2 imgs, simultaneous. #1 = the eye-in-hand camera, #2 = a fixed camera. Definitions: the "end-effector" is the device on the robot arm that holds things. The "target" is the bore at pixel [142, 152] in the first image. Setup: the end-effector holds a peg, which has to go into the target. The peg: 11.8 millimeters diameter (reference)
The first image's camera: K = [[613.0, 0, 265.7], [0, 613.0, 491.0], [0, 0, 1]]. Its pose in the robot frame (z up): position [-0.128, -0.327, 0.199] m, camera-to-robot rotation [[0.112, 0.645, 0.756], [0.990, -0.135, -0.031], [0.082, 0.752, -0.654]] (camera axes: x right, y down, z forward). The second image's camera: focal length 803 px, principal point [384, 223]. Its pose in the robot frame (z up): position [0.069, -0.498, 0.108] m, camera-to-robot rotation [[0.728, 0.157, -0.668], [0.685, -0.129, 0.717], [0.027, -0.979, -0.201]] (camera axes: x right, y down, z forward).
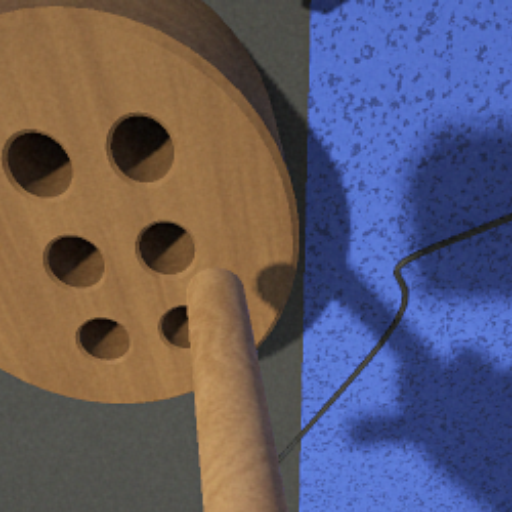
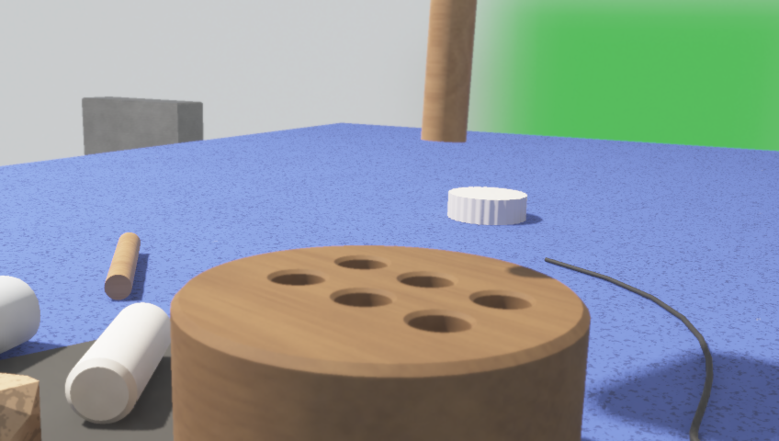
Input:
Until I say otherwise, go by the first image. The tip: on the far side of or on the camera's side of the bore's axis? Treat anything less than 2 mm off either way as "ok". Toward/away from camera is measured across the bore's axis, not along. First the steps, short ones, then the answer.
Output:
The first image: tip at [215, 294], bore at [142, 152]
The second image: tip at [443, 140], bore at [362, 262]
Let g be the gap along the axis, d the offset away from the first image's camera, and s the offset to the right in the first image
s ≈ 15.8 mm
In the first image it looks 21.6 mm out along the axis: 0.35 g + 0.93 d - 0.14 s = 21.6
In the second image it looks 31.8 mm out along the axis: 0.97 g - 0.21 d + 0.13 s = 31.8
Solving: g = 33.5 mm, d = 13.0 mm
So: Far side
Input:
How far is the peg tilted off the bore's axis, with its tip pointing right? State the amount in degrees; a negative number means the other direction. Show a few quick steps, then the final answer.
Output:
Tip at [215, 294]
50 mm back along its center line: [241, 477]
If it were straight, that would be at [225, 479]
The difference has a component of 15.6 px right
At about 6.76 px/mm, that's 15.6 / 6.76 = 2.3 mm
Its tail end leans asin(2.3 / 50) = 3° that way, so its tip points left
So: -3
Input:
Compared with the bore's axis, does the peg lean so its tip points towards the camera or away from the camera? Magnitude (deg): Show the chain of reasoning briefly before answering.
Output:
If it were straight, the peg would be seen about 31° from end-on
It's seen about 31° from end-on
Its tail end leans 31 - 31 = 0°
So: 0 deg
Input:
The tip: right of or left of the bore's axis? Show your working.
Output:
Tip at [215, 294], bore at [142, 152]
Gap along the axis ≈ 33.5 mm
Pushed straight in, it lands at [211, 217]
Its miss has a component of 70.7 px right
Scale that way ≈ 4.48 px/mm
Offset = 70.7 / 4.48 = 15.8 mm
So: Right
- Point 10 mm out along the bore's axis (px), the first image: [140, 171]
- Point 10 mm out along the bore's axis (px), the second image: [363, 225]
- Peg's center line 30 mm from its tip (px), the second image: [452, 21]
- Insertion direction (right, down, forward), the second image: [-0.03, 0.98, 0.20]
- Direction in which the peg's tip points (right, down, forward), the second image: [-0.06, 0.98, 0.17]
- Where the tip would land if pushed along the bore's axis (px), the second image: [438, 266]
